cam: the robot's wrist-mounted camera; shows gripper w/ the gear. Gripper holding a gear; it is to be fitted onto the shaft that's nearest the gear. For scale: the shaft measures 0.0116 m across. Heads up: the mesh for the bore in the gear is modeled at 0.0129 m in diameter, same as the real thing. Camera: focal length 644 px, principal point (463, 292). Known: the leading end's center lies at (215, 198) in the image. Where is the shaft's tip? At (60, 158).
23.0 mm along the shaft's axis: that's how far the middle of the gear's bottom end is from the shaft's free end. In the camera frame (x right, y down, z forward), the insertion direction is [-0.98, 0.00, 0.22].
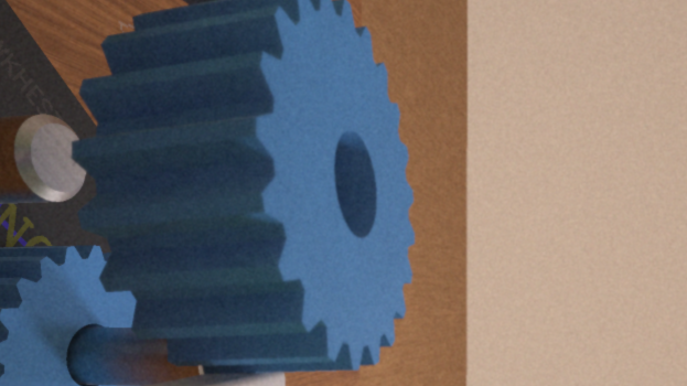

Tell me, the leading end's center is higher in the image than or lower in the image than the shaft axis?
Lower

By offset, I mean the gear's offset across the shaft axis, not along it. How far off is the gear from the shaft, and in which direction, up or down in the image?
6.1 mm down
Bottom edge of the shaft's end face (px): (65, 192)
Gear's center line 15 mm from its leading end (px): (322, 188)
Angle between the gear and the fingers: 89 deg
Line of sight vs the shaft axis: 46 deg
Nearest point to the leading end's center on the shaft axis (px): (212, 149)
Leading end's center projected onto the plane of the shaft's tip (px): (64, 204)
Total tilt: 3 deg
